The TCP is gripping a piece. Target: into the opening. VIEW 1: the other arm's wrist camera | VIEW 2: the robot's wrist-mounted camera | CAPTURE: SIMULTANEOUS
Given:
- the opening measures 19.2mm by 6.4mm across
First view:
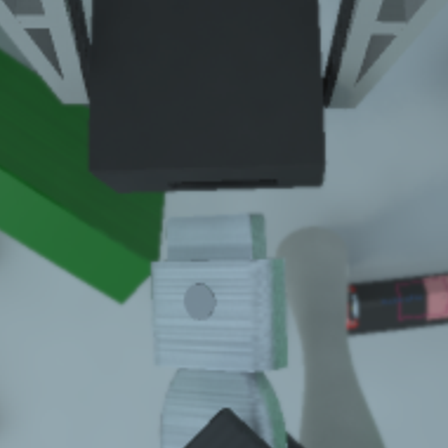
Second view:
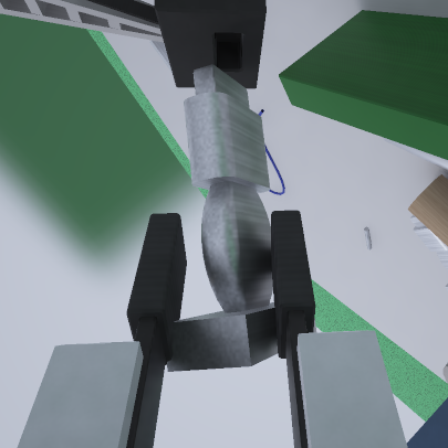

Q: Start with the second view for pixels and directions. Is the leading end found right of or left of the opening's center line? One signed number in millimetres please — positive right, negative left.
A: -2
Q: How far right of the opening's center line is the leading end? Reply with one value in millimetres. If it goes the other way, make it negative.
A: -2
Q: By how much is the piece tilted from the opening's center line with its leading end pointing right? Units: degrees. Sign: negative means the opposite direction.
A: -5
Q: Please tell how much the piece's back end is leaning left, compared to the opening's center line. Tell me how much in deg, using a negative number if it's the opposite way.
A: -5
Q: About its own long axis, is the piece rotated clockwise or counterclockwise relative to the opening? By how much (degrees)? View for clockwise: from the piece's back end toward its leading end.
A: 28° counterclockwise
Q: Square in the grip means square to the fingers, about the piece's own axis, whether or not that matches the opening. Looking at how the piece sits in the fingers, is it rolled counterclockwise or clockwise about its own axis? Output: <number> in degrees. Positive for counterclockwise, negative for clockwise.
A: +26
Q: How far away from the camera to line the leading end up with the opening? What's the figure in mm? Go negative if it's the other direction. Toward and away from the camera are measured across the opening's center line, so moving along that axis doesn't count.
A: -2
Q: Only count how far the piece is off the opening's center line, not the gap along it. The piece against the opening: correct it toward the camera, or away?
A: toward the camera
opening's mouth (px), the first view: [224, 184]
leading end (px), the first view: [214, 215]
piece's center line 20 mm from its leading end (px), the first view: [218, 326]
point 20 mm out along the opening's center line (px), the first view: [225, 293]
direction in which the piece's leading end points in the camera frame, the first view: [-0.03, -0.99, 0.12]
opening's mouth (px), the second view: [229, 53]
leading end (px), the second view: [221, 80]
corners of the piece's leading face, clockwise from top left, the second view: [193, 70], [213, 64], [246, 88], [229, 93]
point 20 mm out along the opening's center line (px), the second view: [230, 133]
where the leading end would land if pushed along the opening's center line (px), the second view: [221, 56]
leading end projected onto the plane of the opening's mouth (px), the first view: [214, 182]
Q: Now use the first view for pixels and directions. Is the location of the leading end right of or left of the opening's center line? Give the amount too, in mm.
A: 2 mm left
